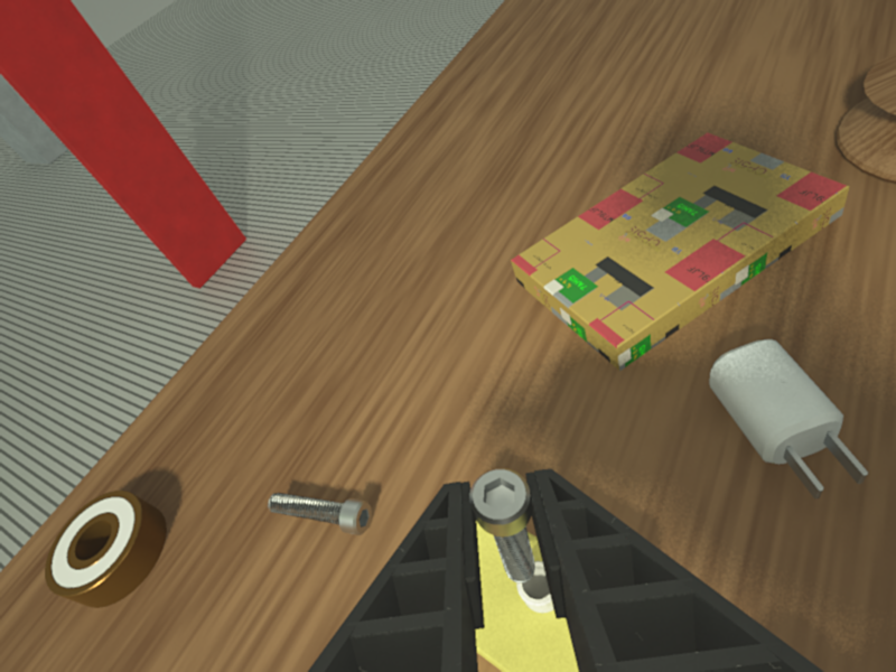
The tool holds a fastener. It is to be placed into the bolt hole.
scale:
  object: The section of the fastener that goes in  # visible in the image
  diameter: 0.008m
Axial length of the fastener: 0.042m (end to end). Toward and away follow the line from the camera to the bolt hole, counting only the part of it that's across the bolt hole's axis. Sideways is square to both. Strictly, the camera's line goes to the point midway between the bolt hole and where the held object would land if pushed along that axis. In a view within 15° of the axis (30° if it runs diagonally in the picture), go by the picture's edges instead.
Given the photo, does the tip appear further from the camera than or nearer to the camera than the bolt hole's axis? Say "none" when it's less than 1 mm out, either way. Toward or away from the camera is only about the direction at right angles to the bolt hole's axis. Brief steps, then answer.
Tip at (520, 567), bolt hole at (537, 582)
Gap along the axis ≈ 5.2 mm
Pushed straight in, it lands at (524, 574)
Its miss has a component of 14.2 px further from the camera
Scale that way ≈ 3.94 px/mm
Offset = 14.2 / 3.94 = 3.6 mm
Final answer: Further
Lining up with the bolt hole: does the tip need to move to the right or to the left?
Right
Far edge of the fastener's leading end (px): (512, 554)
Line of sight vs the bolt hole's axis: 19°
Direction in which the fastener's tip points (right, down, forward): [0.20, 0.66, 0.72]
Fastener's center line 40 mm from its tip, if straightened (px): (479, 502)
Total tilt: 6°
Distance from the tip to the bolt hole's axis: 4.0 mm
